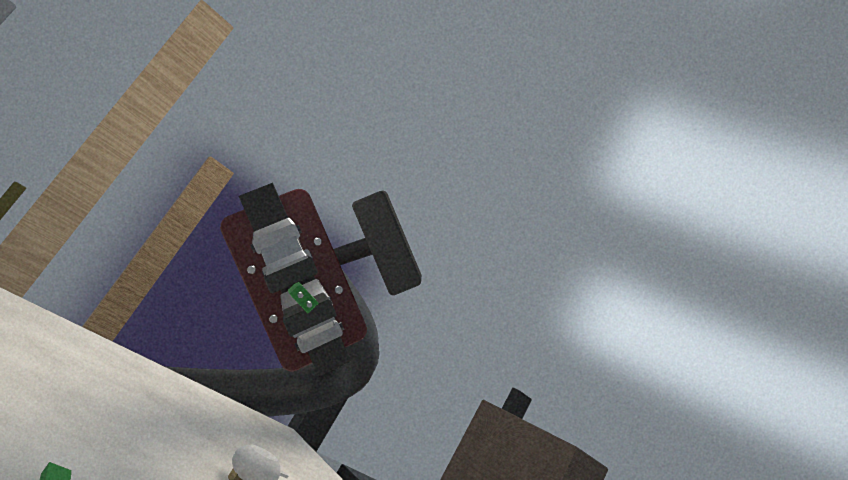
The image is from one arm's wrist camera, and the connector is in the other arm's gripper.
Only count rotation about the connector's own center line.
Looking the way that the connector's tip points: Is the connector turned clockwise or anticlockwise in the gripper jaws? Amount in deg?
19.4 deg clockwise
